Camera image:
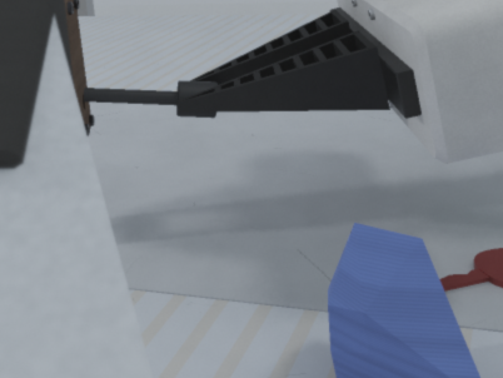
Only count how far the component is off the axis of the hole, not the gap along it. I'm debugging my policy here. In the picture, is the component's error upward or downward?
Upward

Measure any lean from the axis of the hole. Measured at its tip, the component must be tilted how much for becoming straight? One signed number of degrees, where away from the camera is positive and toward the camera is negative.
+7°

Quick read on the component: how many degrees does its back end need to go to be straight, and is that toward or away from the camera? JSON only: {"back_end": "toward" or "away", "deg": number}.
{"back_end": "toward", "deg": 7}

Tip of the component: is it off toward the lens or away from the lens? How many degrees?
Toward the lens, 7°

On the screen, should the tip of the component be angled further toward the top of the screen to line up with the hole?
No
